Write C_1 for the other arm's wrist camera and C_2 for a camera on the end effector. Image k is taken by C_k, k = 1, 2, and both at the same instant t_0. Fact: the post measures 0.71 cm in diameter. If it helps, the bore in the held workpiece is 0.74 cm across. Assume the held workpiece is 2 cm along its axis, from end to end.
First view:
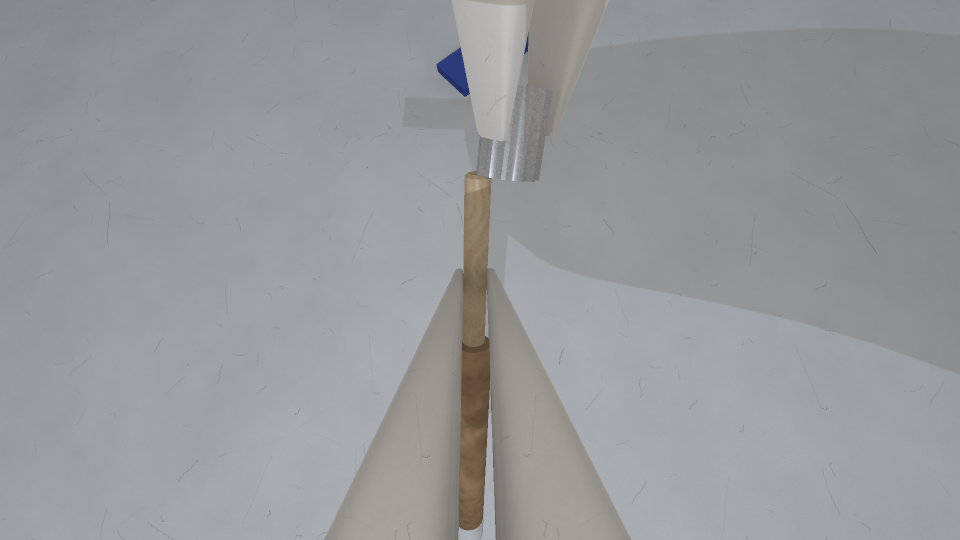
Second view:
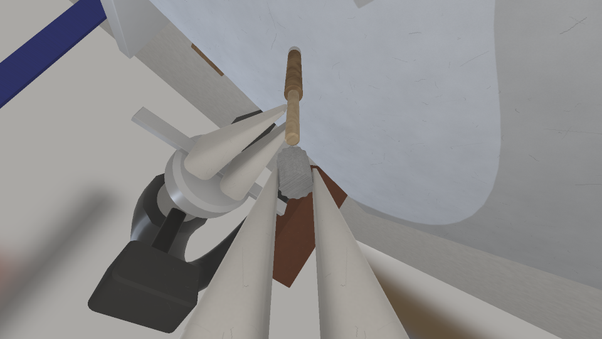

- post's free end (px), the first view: (478, 173)
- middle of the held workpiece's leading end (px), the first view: (507, 176)
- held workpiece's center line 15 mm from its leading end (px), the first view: (515, 110)
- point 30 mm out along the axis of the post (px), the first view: (481, 41)
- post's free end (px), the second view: (292, 140)
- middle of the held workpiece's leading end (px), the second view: (292, 159)
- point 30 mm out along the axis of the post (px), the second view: (291, 183)
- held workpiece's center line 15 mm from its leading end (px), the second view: (295, 179)
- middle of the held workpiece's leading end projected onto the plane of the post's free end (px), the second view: (292, 157)
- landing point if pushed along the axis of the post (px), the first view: (507, 180)
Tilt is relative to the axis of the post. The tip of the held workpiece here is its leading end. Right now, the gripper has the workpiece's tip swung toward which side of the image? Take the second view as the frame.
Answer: Left
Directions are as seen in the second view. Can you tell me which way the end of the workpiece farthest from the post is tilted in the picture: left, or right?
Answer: Right
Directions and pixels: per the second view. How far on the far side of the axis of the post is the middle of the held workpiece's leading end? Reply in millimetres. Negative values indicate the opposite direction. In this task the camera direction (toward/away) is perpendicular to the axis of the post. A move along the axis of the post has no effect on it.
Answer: 10.2
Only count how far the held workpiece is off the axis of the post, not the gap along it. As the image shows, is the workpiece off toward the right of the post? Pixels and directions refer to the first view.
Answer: Yes
